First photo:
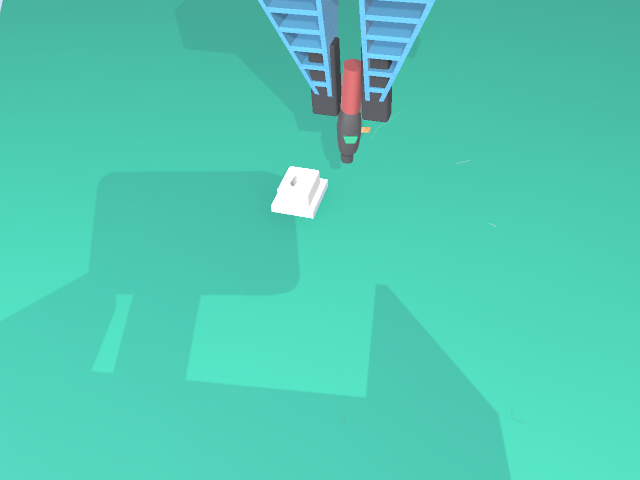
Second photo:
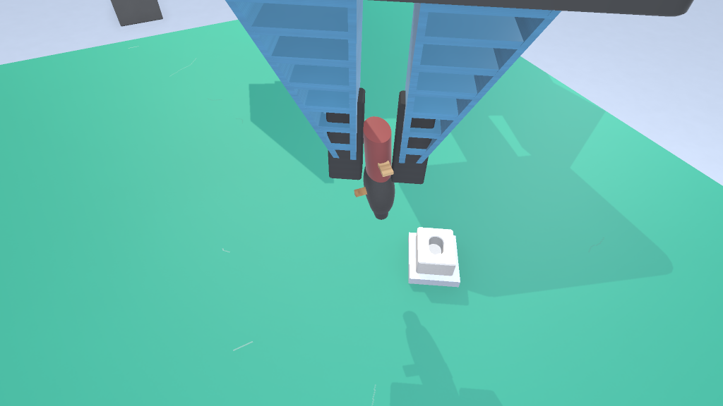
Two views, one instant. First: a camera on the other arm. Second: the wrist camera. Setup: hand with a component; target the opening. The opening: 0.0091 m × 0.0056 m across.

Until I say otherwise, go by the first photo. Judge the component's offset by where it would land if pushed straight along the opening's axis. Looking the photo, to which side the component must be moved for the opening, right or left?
Left

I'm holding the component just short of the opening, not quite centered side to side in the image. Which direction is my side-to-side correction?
Leftward.

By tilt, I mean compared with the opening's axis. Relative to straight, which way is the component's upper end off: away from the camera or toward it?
Its upper end is off away from the camera.

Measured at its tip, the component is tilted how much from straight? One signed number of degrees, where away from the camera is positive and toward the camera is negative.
-5°

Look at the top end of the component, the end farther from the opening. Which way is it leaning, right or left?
Right

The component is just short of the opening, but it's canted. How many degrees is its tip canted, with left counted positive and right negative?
+6°

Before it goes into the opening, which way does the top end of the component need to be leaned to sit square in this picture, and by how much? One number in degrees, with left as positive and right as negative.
6°

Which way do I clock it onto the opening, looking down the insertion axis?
Clockwise

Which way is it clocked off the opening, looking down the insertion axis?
Counterclockwise

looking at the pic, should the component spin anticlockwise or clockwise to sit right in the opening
clockwise

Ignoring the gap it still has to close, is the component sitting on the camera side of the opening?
Yes

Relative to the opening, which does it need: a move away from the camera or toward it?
away

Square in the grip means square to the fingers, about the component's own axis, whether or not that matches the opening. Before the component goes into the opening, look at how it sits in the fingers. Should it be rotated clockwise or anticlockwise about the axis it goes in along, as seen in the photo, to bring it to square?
It should be rotated clockwise.

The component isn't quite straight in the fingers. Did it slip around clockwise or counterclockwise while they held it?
It slipped around counterclockwise, 21 degrees.

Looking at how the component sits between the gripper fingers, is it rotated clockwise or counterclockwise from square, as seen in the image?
Counterclockwise
